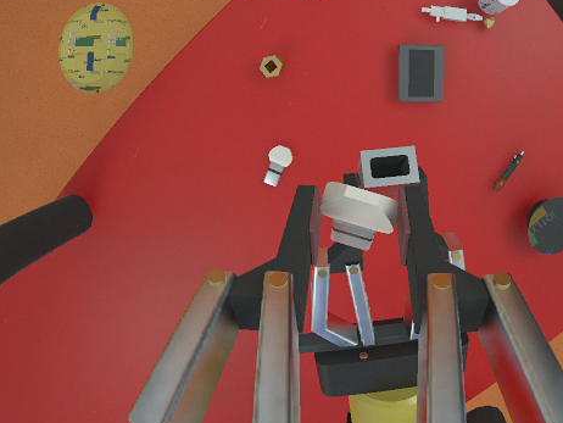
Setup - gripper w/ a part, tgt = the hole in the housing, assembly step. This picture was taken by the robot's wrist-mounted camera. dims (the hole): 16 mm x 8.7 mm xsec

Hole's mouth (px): (390, 166)
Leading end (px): (352, 236)
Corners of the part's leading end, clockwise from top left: (336, 221), (372, 232), (367, 251), (330, 240)
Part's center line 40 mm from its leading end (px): (361, 198)
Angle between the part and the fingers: 58°
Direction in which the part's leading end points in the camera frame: [-0.07, 0.45, 0.89]
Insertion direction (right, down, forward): [-0.02, 0.24, 0.97]
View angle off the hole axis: 14°
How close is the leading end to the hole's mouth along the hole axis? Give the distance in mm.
Unclear from nearly end-on: about 0 to 5 mm. A side view would settle it.
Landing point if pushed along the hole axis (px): (351, 236)
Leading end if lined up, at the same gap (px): (390, 165)
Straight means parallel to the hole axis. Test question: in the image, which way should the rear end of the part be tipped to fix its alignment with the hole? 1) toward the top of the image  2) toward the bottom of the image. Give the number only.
2
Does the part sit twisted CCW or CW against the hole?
It sits twisted 23° CW.
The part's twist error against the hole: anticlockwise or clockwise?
The twist error is clockwise.
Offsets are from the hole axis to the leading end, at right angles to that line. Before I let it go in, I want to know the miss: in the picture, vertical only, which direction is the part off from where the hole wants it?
Down
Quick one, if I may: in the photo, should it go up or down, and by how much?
Up, 28.3 mm
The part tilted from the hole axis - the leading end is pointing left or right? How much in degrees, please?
Left, 3°
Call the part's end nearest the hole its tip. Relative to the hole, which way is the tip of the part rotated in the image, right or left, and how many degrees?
Left, 3 degrees
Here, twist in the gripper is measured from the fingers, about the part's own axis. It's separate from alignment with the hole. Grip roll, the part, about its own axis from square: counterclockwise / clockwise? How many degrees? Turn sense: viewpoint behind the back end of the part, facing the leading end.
Clockwise, 16°
